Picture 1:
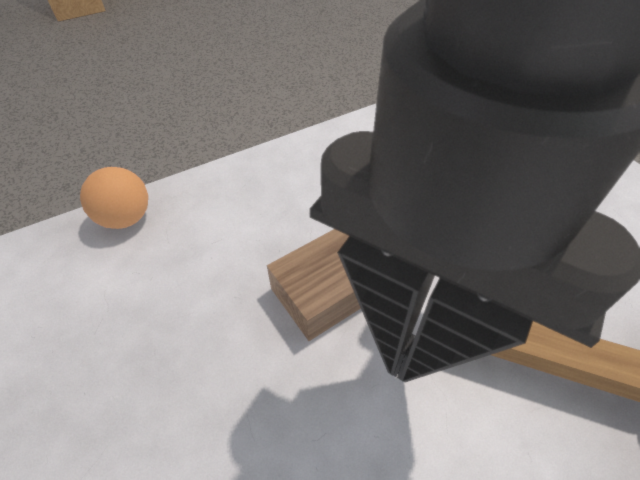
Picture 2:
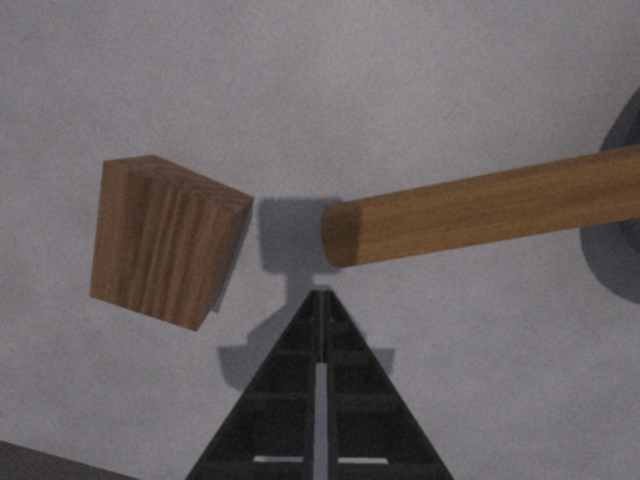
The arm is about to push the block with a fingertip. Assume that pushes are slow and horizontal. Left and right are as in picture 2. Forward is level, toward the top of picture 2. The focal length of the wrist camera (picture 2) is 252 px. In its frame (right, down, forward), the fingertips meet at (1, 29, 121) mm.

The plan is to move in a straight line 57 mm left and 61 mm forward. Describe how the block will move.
It slides, and turns counterclockwise by about 50° (seen from above).
